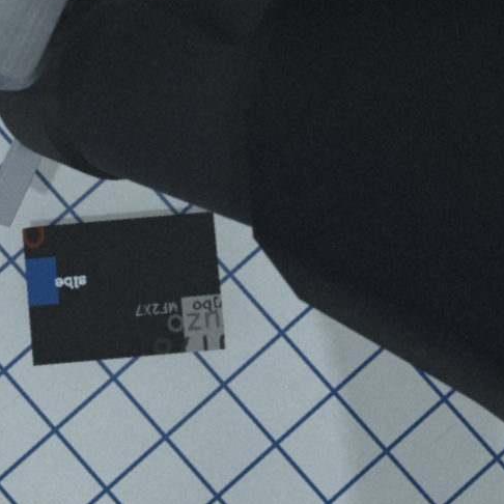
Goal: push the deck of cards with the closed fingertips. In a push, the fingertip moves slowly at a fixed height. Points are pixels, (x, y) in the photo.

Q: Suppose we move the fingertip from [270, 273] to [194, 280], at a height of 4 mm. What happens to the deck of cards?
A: It slides along with almost no turn.
